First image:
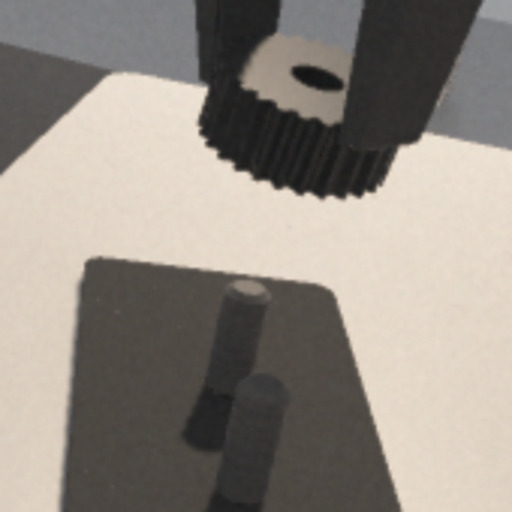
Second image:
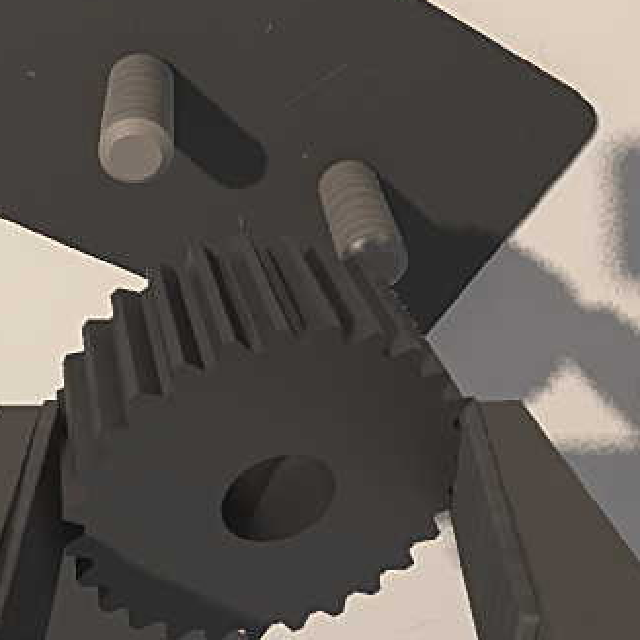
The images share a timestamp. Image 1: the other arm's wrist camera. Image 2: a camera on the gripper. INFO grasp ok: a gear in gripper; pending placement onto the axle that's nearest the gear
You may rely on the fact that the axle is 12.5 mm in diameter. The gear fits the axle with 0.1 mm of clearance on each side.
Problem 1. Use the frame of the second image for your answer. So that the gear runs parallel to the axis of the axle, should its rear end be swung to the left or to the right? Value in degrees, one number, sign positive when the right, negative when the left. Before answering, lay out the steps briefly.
Leading end at (241, 389)
10 mm back along its center line: (261, 446)
If it were straight, that would be at (247, 450)
The difference has a component of 13.7 px to the right
At about 8.61 px/mm, that's 13.7 / 8.61 = 1.6 mm
Its rear end leans asin(1.6 / 10) = 9° that way, so its leading end points to the left
Final answer: -9

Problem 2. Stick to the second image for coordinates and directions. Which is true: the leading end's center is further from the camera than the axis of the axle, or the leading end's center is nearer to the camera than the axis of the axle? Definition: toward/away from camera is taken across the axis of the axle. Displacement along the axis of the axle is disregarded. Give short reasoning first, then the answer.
The second image: leading end at (241, 389), axle at (135, 157)
The first image: leading end at (291, 147), axle at (248, 286)
Let g be the gap along the axis, d the offset away from the second image's camera, and s the offset to the right in the second image
s ≈ 14.6 mm
In the second image it looks 28.1 mm out along the axis: 0.47 g + 0.88 d - 0.09 s = 28.1
In the first image it looks 34.0 mm out along the axis: 0.9 g - 0.28 d - 0.34 s = 34.0
Solving: g = 46.0 mm, d = 8.8 mm
Final answer: Further

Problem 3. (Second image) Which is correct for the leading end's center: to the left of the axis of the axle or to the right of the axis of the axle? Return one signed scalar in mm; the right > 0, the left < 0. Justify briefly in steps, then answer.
Leading end at (241, 389), axle at (135, 157)
Gap along the axis ≈ 46.1 mm
Pushed straight on, it lands at (223, 201)
Its miss has a component of 87.3 px to the right
Scale that way ≈ 5.98 px/mm
Offset = 87.3 / 5.98 = 14.6 mm
Final answer: 14.6

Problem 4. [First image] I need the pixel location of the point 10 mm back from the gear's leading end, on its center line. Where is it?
(305, 109)

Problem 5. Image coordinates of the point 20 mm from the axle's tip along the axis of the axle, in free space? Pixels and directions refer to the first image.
(264, 218)

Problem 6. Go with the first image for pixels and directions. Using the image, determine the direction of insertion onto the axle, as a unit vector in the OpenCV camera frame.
[-0.09, 0.85, 0.52]

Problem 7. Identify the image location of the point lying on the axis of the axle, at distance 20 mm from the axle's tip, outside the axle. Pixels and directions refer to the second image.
(130, 221)

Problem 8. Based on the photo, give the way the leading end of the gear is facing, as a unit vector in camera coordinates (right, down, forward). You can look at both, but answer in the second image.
[-0.25, -0.44, 0.86]

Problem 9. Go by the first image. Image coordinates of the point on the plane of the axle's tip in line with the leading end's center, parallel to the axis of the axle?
(251, 317)

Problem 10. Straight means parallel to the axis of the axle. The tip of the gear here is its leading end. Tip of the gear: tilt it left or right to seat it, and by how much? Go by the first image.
Right by 7°

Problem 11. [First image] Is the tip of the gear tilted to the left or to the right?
The tip is tilted to the left.
